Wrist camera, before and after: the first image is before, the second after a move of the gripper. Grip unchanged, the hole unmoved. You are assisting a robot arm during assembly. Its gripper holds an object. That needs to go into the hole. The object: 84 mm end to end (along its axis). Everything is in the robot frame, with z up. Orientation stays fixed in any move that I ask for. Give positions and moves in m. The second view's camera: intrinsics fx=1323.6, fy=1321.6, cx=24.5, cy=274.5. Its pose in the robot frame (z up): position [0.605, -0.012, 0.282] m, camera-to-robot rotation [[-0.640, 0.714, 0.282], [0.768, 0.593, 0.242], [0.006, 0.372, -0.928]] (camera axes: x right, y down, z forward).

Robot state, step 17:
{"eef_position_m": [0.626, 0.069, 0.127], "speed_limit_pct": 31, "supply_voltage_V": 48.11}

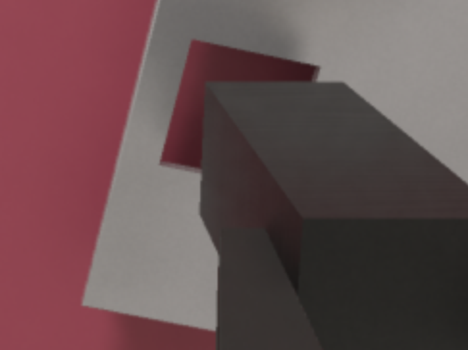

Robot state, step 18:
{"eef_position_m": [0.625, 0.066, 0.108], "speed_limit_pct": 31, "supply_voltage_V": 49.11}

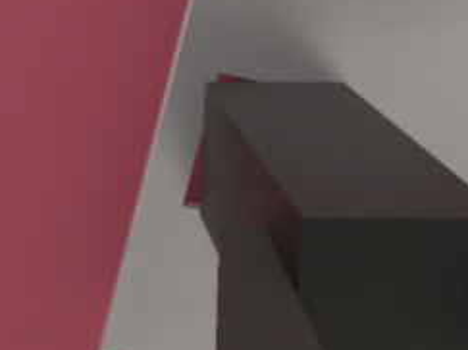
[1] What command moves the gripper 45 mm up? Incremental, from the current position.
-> [0.000, 0.000, 0.045]

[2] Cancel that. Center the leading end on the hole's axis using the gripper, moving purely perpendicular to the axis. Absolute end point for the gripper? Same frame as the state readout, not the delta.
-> [0.626, 0.067, 0.108]

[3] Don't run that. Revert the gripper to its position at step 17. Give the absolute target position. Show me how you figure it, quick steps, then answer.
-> Now at [0.625, 0.066, 0.108]
Move by [0.001, 0.003, 0.019]
x: 0.625 + 0.001 = 0.626
y: 0.066 + 0.003 = 0.069
z: 0.108 + 0.019 = 0.127
Final answer: [0.626, 0.069, 0.127]
